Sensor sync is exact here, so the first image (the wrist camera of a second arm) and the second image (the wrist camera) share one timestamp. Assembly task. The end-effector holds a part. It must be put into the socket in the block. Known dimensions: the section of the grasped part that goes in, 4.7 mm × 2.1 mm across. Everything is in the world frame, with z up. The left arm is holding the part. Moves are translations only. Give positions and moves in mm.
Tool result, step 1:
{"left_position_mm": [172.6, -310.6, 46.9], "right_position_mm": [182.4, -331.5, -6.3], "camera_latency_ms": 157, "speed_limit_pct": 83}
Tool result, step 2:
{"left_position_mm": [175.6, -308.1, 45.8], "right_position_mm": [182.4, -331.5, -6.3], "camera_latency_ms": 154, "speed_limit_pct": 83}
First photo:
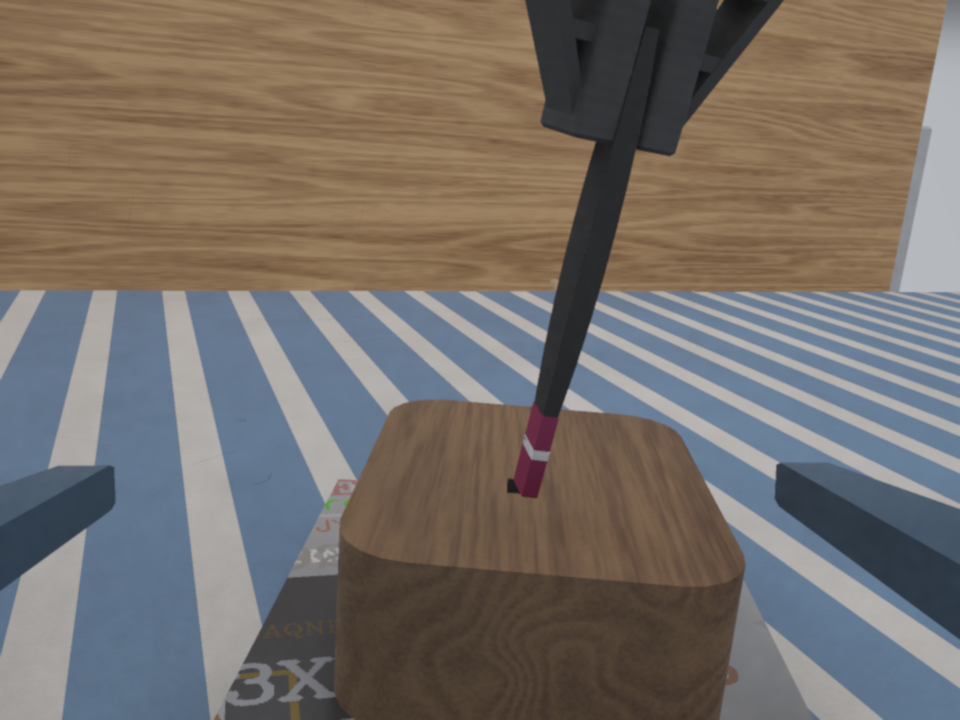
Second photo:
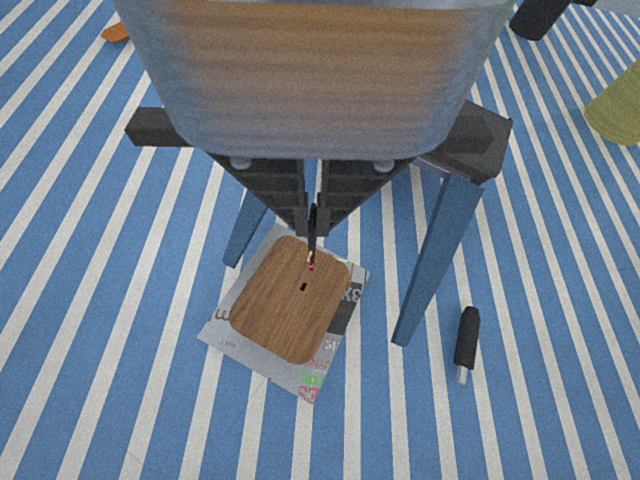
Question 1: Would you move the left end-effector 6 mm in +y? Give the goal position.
[175.6, -302.1, 45.8]
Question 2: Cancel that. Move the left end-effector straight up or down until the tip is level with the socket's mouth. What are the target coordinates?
[175.6, -308.1, 41.3]
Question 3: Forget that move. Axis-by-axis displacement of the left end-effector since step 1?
[3.0, 2.5, -1.1]
